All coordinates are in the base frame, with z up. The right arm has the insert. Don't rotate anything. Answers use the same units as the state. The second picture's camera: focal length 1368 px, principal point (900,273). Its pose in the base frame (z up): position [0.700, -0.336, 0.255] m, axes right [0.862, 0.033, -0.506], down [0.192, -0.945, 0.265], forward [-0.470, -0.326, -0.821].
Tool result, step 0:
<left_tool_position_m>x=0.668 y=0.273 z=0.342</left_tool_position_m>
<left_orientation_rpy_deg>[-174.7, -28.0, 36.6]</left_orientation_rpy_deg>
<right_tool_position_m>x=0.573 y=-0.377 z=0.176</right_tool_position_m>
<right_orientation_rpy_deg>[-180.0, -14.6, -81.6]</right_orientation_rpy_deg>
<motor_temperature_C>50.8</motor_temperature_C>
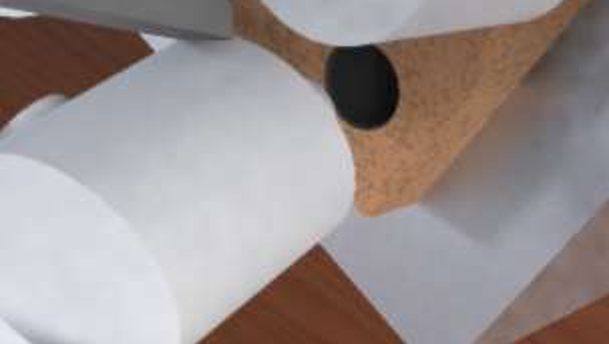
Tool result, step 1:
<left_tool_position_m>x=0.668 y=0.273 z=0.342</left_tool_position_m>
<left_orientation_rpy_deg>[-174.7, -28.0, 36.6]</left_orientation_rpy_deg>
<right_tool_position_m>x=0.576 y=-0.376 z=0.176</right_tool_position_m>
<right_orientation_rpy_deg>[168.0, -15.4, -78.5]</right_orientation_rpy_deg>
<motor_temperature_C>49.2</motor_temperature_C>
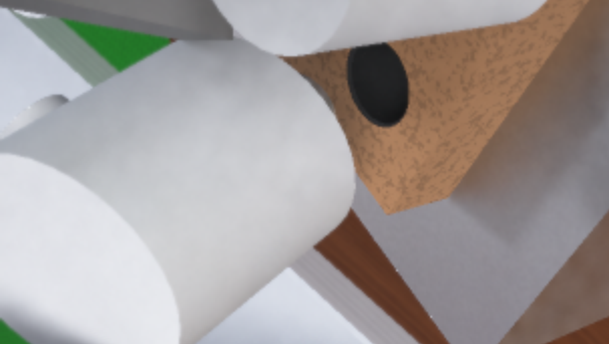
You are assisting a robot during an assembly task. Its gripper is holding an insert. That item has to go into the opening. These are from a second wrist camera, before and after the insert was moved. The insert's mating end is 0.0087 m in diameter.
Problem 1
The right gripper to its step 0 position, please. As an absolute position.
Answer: x=0.573 y=-0.377 z=0.176
